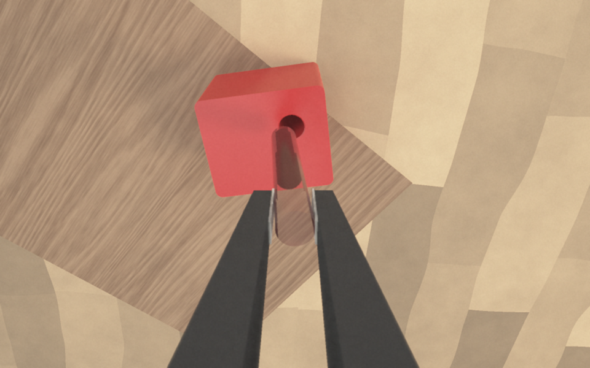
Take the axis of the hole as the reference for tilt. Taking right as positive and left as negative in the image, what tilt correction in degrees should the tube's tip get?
3°
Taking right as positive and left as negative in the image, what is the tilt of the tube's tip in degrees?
-3°
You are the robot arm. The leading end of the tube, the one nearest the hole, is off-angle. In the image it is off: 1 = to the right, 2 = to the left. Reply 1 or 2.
2
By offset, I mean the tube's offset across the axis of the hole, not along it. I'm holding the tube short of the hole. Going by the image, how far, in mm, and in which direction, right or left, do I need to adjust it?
4.5 mm, right
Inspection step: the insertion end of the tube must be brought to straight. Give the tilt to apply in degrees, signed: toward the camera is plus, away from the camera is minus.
4°
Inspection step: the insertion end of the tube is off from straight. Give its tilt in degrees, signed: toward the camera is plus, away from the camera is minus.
-4°
